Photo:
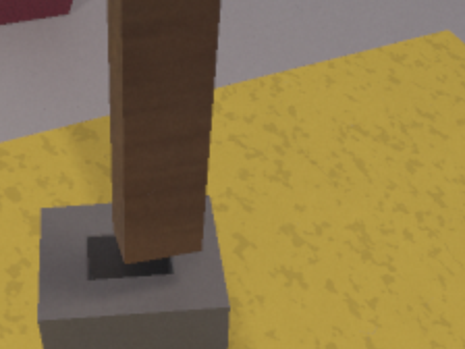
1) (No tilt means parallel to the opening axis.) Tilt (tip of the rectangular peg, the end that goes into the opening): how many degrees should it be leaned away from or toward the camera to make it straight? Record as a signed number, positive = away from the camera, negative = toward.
2°
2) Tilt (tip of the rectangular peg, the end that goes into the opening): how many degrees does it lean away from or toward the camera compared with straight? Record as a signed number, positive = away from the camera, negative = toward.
-2°
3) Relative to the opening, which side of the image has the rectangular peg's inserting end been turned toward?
Left
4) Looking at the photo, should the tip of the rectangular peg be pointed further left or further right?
It should be pointed further right.
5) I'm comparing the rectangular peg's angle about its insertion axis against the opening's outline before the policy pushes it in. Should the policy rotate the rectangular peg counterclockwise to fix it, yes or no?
No.
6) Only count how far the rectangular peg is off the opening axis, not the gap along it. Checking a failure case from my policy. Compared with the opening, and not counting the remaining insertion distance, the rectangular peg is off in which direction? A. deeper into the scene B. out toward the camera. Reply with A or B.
B
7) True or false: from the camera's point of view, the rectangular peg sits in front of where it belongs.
True
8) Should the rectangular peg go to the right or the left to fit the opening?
It should go to the left.
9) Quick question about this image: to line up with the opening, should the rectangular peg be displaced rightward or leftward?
It should be displaced leftward.
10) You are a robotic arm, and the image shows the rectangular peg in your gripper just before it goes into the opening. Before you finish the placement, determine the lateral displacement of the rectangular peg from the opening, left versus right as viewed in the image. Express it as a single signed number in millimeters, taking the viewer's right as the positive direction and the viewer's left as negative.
+3.0 mm
